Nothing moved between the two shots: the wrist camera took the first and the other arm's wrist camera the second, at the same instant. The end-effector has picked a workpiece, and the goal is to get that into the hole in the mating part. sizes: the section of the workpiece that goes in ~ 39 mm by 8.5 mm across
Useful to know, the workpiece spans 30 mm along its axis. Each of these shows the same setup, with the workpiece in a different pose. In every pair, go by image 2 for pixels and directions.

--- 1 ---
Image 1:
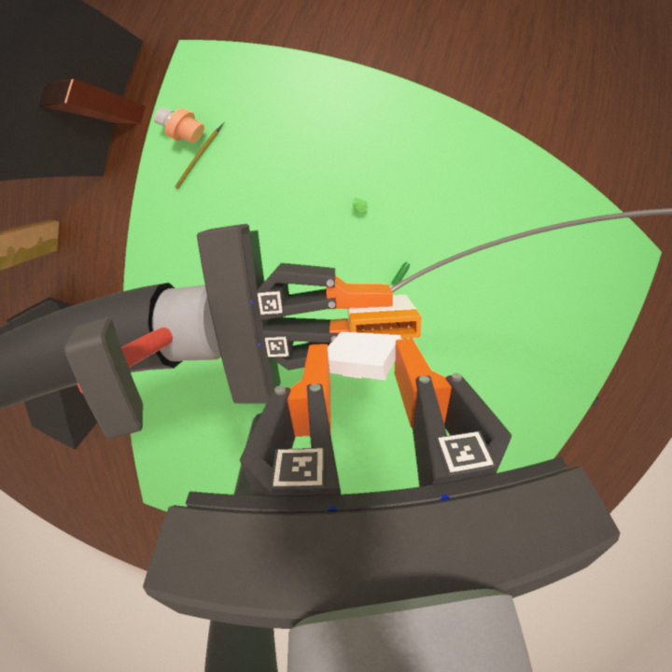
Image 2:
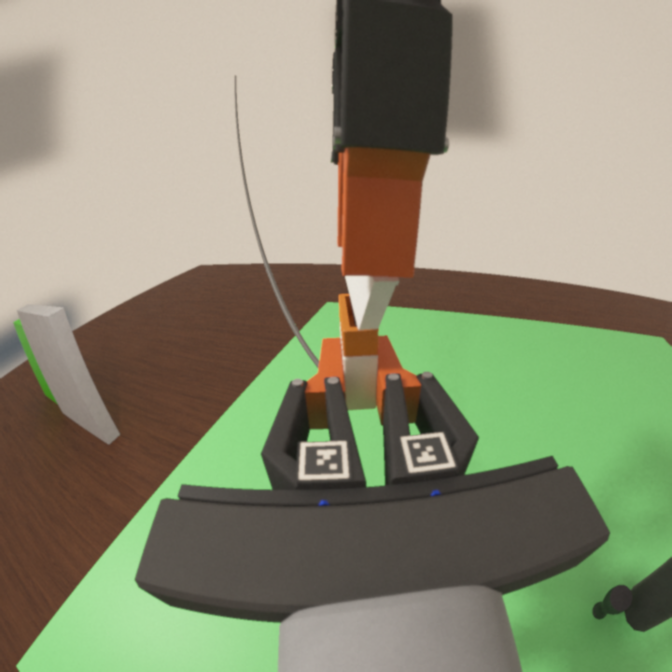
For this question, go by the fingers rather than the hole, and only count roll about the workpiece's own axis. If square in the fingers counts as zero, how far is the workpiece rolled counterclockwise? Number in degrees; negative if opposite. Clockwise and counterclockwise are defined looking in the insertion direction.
11
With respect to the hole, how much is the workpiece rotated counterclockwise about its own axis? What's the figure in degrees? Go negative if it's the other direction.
9
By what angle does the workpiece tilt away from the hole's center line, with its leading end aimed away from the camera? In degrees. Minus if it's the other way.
30

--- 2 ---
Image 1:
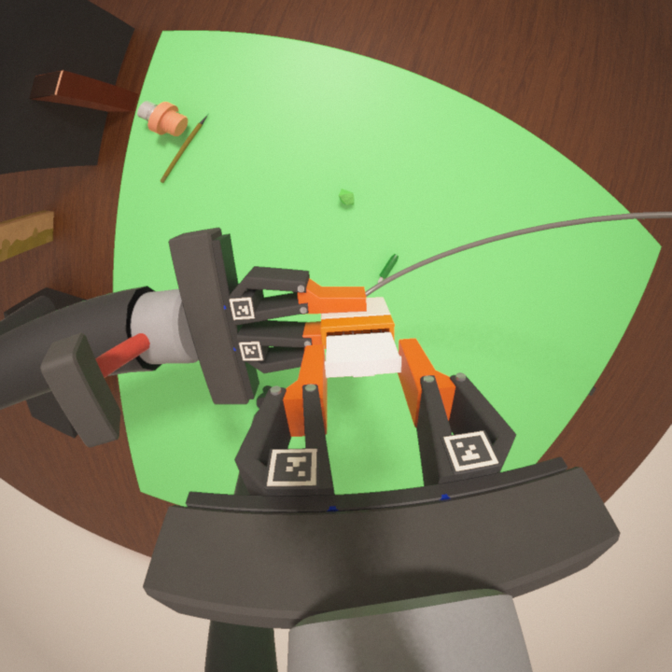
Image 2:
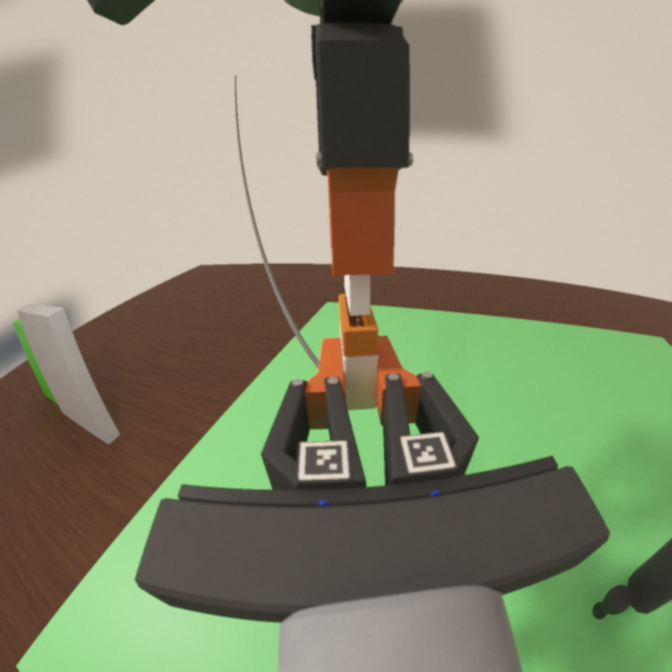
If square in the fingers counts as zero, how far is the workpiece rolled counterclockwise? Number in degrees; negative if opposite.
0
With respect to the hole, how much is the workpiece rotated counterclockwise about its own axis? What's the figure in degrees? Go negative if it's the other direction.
0
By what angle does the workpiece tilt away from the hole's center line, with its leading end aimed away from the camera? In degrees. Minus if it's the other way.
0

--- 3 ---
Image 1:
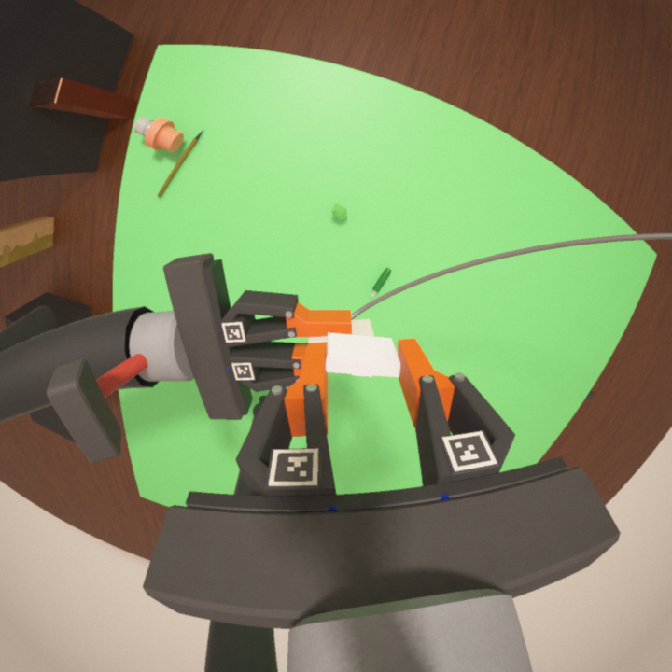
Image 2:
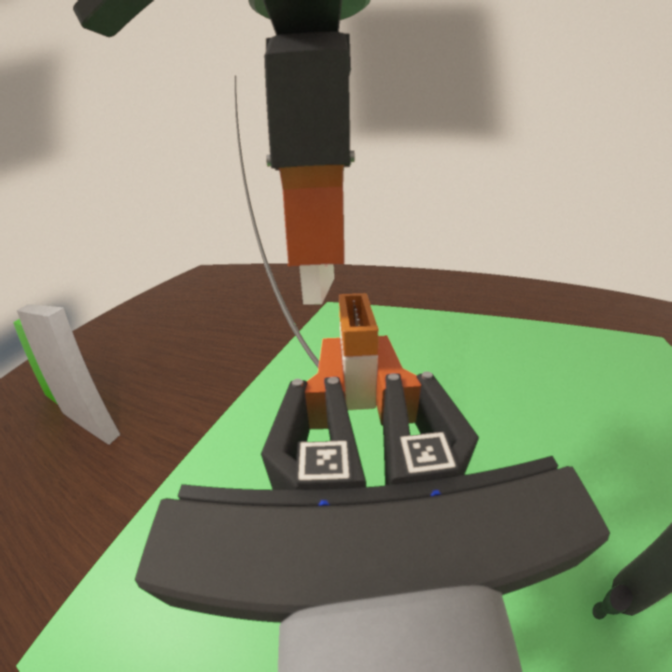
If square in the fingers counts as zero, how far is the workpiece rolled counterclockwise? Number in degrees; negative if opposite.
-10
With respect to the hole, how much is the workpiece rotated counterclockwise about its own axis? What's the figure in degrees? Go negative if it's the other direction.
-10
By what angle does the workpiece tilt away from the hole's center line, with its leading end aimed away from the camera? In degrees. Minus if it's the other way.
0
